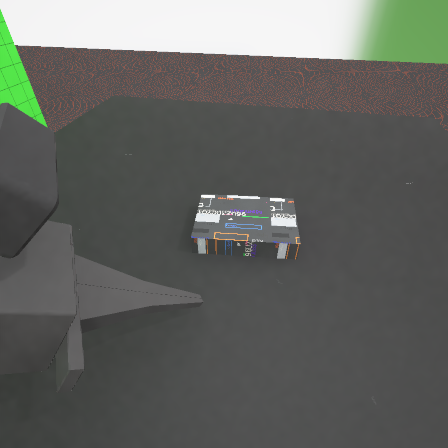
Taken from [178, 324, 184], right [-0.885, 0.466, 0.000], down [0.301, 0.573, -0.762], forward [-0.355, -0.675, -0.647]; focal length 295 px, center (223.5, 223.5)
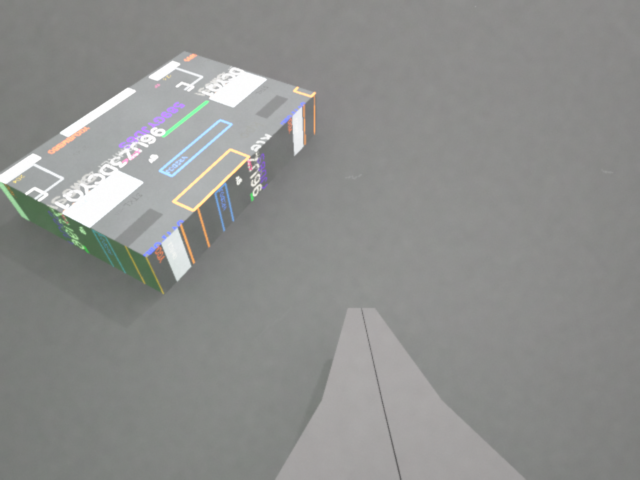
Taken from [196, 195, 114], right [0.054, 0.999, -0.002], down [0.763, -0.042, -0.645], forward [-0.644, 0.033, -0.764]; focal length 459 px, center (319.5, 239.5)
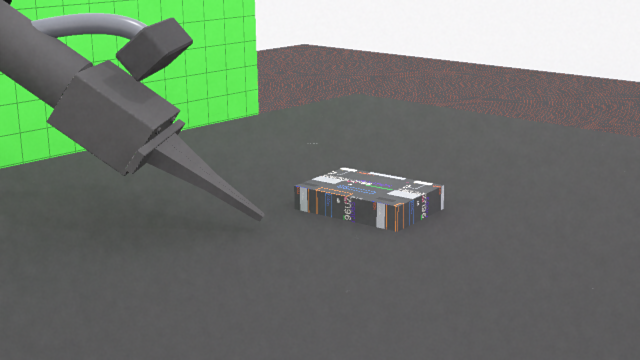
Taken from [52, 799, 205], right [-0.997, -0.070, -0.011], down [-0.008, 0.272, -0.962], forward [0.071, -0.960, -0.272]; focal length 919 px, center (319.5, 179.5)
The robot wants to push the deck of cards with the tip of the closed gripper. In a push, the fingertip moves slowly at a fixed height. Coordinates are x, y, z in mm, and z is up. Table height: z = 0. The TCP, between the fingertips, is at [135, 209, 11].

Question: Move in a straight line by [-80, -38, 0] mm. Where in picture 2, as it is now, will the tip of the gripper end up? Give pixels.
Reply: [234, 130]

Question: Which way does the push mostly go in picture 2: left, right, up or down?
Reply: up

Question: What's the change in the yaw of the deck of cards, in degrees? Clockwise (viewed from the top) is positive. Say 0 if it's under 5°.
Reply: -23
